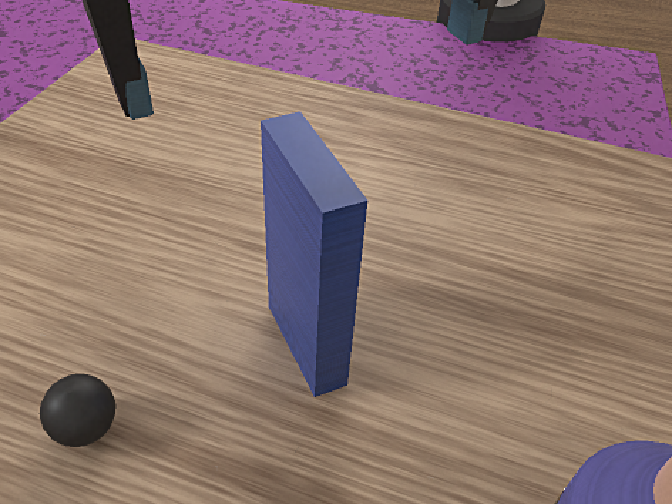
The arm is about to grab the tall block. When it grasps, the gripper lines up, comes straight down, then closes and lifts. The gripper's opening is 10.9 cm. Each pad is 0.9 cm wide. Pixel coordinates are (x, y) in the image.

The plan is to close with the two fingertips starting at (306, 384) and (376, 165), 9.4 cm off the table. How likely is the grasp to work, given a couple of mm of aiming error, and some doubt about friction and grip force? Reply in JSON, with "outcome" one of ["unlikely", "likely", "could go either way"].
{"outcome": "unlikely"}
